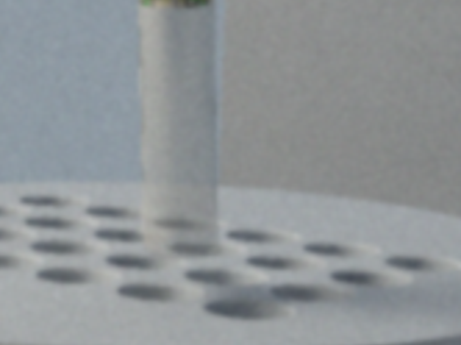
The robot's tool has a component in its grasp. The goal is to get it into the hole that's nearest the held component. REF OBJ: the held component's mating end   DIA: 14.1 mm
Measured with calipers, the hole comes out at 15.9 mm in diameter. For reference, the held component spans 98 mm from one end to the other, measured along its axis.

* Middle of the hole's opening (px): [161, 291]
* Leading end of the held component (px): [180, 247]
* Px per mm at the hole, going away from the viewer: 1.1
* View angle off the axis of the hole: 78.1 deg
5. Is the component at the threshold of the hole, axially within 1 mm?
No
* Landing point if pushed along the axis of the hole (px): [179, 295]
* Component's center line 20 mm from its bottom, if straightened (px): [184, 143]
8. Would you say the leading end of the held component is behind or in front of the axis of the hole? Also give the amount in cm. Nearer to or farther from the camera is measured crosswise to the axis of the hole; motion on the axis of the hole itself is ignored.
Unclear from this view: somewhere between 0.70 cm in front and 0.40 cm behind. A closer look or another angle would help.
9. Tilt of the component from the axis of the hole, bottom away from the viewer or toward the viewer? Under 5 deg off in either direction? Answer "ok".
Away
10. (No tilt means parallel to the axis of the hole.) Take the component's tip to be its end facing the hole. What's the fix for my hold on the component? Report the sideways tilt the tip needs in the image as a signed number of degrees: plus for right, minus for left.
-2.8°
